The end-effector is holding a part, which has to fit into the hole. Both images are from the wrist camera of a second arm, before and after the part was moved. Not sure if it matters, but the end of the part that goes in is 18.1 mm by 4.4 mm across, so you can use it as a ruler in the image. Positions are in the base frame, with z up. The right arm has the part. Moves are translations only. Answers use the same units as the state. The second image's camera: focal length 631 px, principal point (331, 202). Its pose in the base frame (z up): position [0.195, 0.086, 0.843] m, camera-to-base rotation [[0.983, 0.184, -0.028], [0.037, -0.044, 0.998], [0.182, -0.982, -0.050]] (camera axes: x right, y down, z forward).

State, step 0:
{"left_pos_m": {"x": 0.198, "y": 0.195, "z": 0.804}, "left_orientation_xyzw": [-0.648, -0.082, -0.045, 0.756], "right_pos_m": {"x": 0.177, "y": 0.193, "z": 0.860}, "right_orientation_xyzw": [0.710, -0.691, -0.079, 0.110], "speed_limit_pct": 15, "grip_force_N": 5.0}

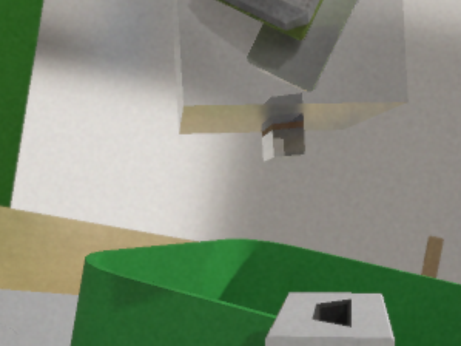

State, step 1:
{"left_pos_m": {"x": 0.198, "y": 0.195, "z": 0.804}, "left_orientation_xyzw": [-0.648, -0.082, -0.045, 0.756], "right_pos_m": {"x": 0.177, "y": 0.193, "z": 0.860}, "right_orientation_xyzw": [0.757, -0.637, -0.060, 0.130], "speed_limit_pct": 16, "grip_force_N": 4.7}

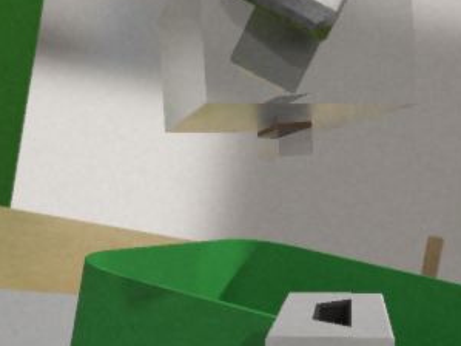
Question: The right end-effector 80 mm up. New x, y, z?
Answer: {"x": 0.177, "y": 0.193, "z": 0.940}
